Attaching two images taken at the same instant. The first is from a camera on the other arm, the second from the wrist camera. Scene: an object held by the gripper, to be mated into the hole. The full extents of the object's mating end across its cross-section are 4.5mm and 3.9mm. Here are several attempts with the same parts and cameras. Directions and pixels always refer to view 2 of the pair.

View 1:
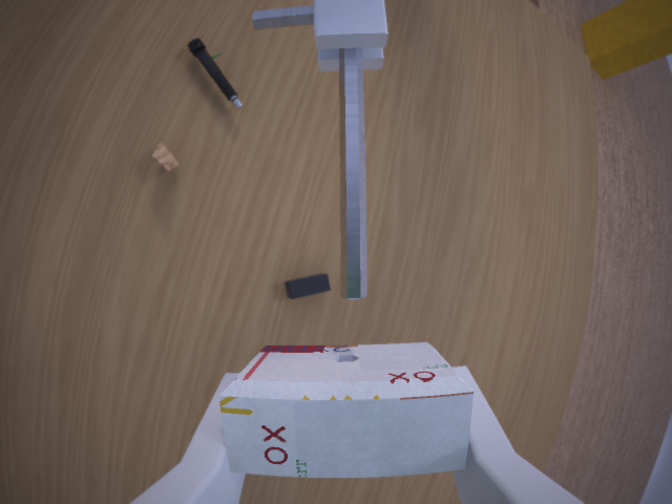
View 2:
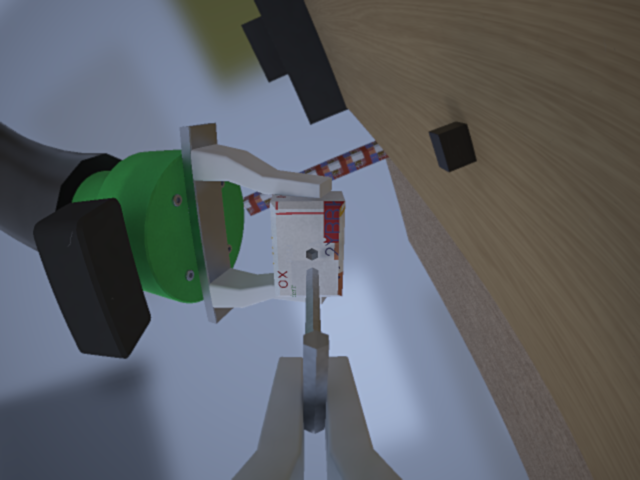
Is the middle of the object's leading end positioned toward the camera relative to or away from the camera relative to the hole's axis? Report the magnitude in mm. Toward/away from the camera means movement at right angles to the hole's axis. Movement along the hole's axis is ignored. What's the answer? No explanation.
Away, 1.6 mm

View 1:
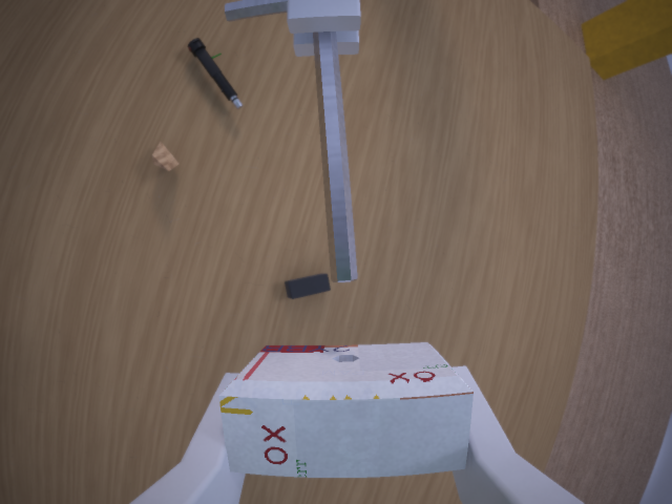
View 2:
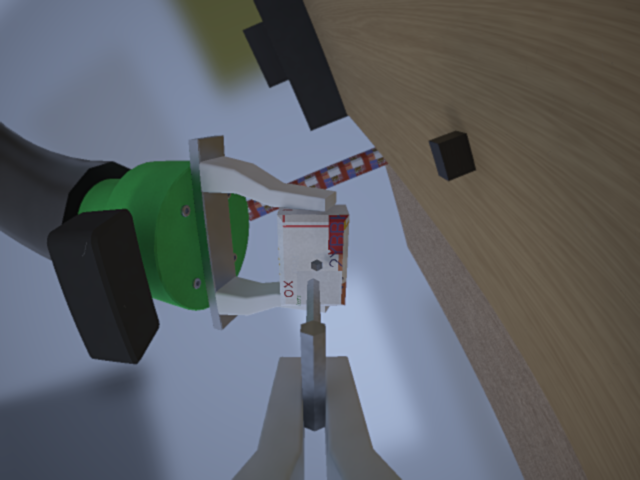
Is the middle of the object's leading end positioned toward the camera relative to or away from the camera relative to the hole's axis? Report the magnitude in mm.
0.0 mm

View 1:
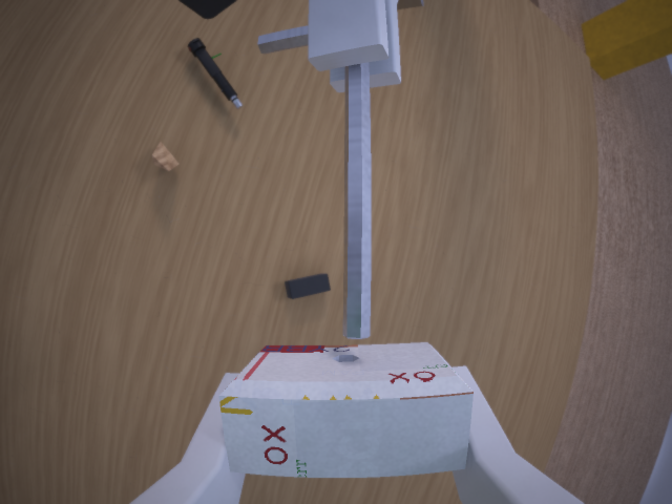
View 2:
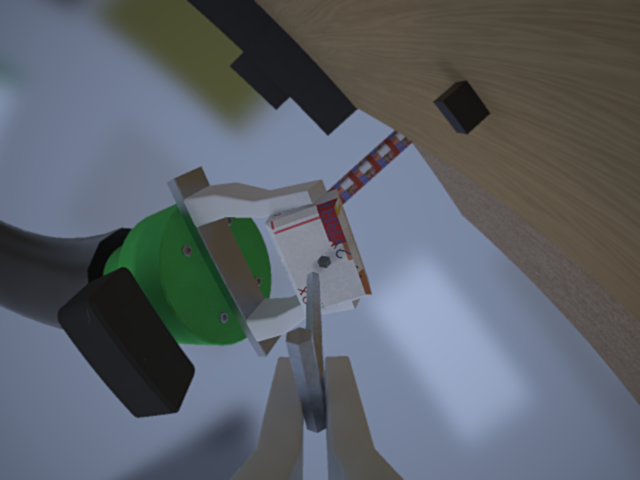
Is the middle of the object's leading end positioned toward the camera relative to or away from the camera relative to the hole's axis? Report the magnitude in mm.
Away, 3.4 mm

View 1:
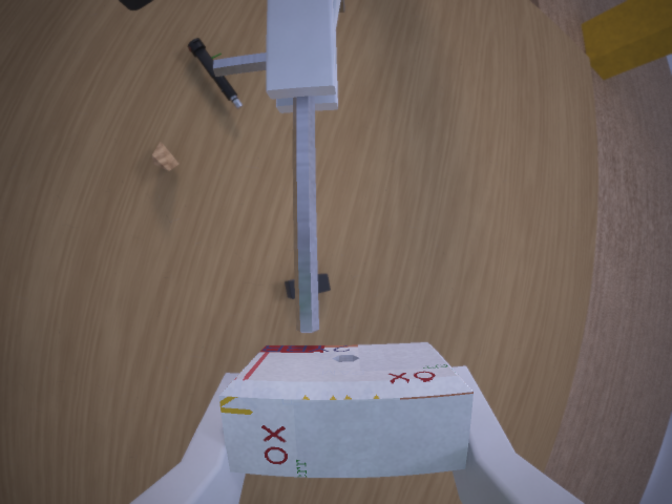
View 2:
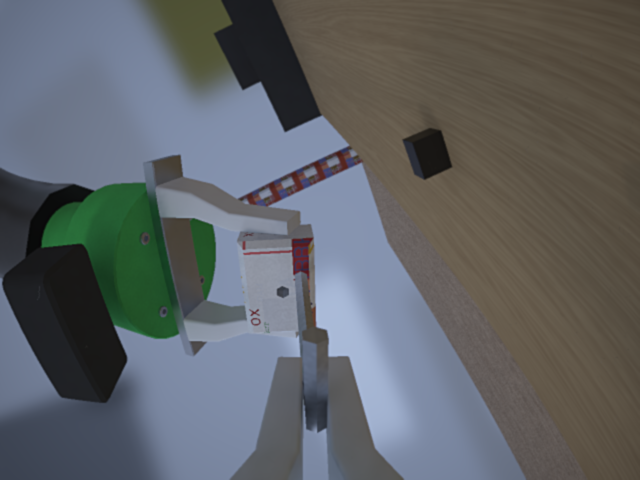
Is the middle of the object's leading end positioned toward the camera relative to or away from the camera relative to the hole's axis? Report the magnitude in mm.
Toward, 7.5 mm

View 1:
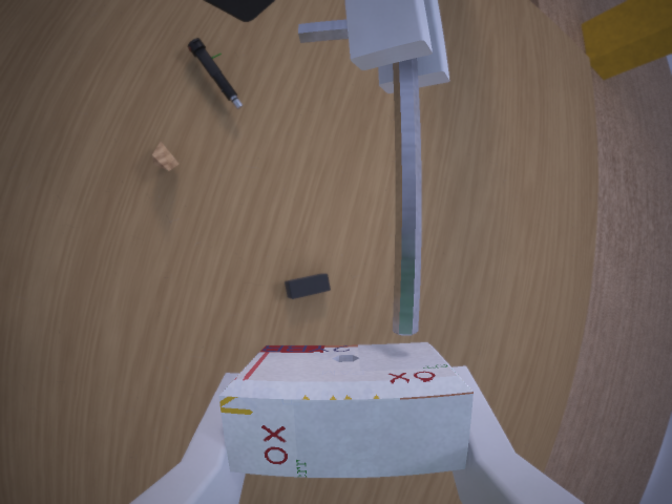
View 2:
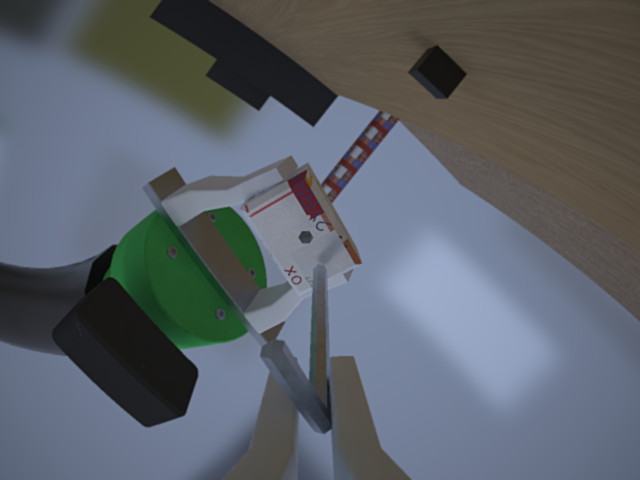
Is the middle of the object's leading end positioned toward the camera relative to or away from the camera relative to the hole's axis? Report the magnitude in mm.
Away, 9.6 mm

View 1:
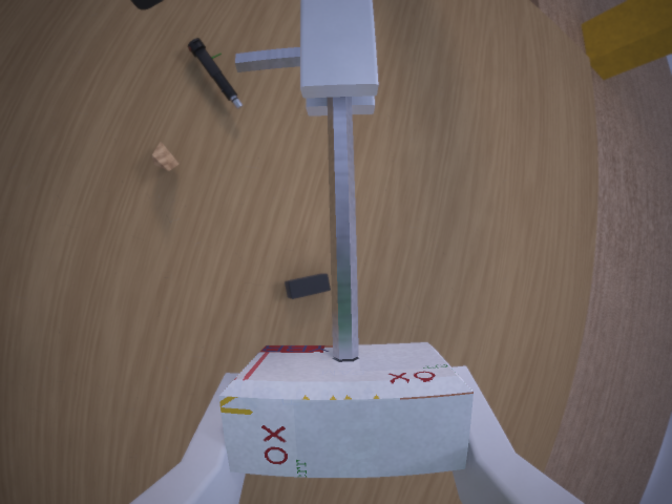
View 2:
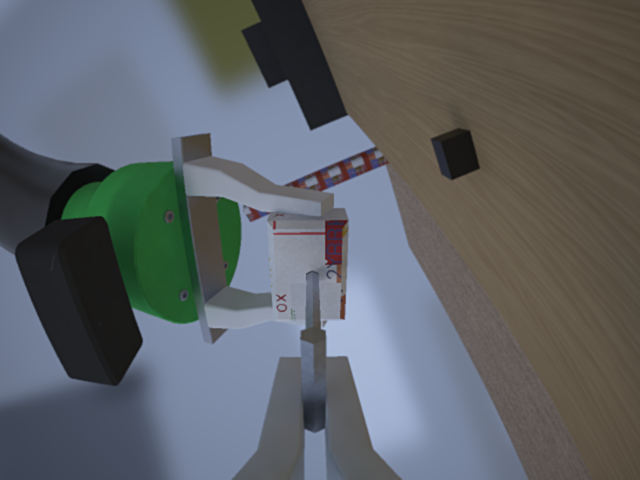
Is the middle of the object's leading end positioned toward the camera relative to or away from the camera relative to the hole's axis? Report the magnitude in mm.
0.0 mm
